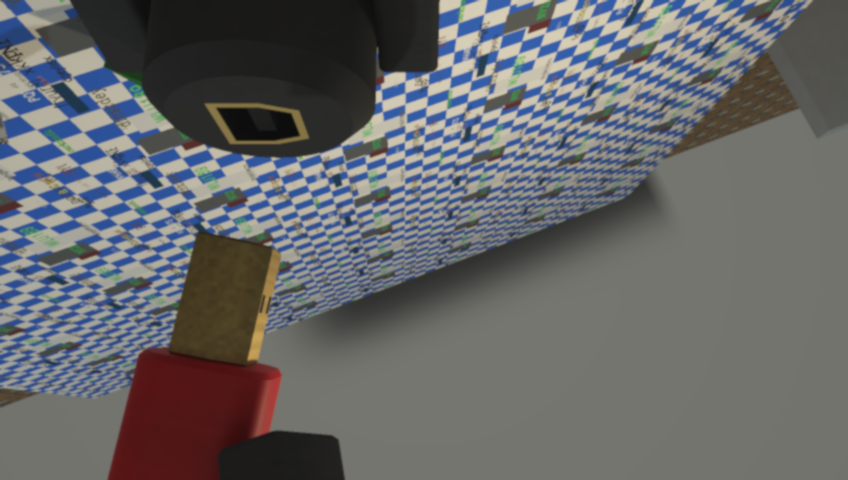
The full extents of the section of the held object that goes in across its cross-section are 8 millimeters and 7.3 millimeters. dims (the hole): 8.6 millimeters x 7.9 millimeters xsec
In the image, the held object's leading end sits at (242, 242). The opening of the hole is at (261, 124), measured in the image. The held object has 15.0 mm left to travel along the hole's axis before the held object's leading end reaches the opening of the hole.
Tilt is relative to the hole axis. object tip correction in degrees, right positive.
-9
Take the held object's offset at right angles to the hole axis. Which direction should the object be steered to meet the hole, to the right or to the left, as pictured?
It should be steered to the right.
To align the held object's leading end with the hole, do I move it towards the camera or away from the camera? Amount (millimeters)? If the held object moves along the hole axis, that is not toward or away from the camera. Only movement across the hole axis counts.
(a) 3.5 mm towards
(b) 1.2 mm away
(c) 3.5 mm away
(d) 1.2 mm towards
c
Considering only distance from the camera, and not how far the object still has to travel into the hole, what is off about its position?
It is too close to the camera
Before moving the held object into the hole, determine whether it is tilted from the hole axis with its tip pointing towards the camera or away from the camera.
Towards
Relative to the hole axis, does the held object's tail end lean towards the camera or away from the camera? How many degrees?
11 deg away
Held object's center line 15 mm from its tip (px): (208, 389)
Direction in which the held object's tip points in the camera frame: [0.19, -0.97, 0.13]
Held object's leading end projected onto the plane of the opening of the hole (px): (252, 110)
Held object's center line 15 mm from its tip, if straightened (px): (231, 392)
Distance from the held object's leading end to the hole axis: 3.6 mm
